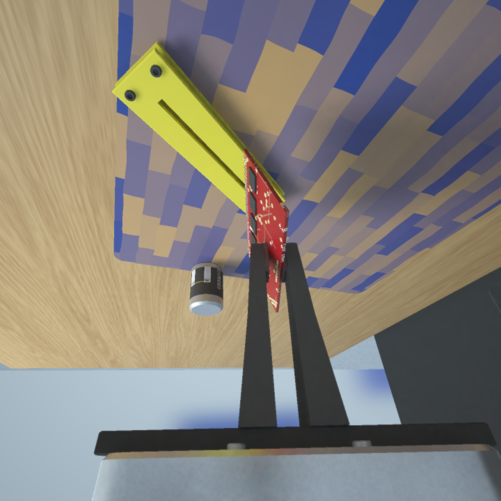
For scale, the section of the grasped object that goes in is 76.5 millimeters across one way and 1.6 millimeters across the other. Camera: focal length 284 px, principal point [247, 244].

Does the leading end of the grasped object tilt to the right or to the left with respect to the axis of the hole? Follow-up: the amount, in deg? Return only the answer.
17° left

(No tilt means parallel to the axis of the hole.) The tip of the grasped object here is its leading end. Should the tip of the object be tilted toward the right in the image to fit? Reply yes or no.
yes

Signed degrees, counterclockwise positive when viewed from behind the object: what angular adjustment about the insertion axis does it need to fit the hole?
+34

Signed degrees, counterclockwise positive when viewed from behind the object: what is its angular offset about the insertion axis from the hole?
-34

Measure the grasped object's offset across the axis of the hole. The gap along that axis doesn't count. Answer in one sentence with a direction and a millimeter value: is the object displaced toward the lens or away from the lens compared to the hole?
It is displaced 21.0 mm away from the lens.

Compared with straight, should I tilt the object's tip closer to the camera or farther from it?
Closer to the camera.

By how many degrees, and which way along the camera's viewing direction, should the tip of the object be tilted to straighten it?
7° toward the camera

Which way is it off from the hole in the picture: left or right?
Right

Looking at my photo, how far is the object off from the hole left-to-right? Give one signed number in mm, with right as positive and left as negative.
+16.5 mm
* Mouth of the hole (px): [215, 157]
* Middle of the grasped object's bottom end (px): [247, 210]
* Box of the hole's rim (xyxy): [157, 99, 257, 198]
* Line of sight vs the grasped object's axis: 45°
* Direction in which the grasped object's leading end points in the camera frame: [-0.34, -0.70, 0.63]
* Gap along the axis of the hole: 19.9 mm
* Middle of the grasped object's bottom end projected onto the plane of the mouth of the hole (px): [245, 185]
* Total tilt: 18°
